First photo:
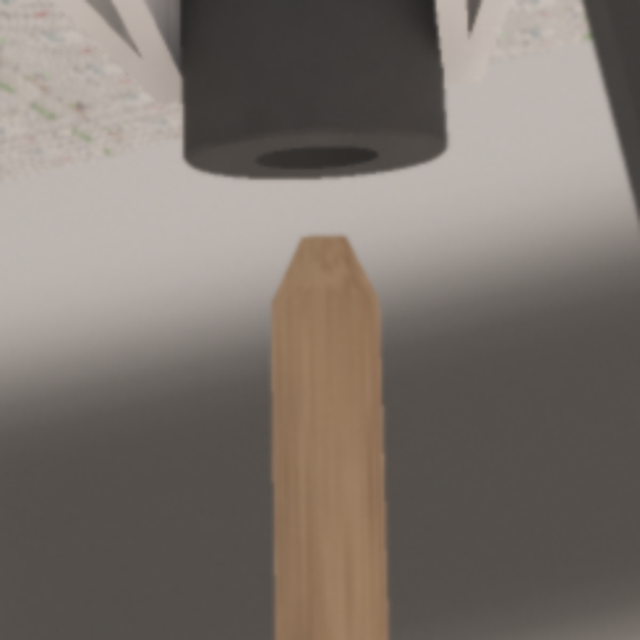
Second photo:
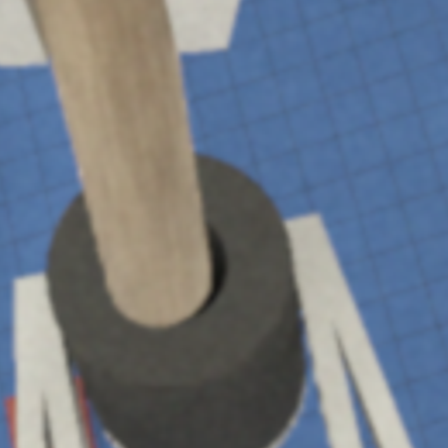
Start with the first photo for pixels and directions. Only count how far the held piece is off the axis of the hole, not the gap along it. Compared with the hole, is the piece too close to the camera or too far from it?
Too close
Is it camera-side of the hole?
Yes.
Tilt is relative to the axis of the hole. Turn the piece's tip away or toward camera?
away
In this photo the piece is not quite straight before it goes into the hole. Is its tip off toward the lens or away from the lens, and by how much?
Toward the lens, 3°
